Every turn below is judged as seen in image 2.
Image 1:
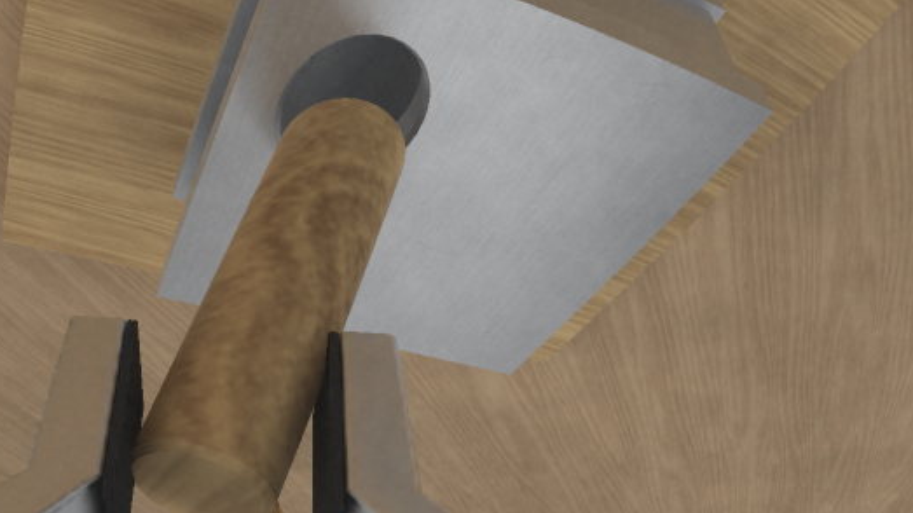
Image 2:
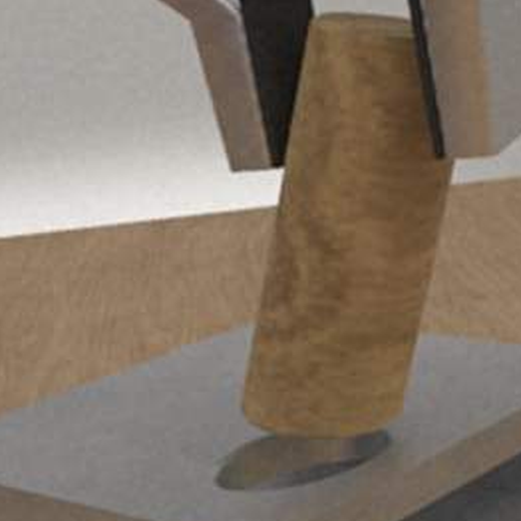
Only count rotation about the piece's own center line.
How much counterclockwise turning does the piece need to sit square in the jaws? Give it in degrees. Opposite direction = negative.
17
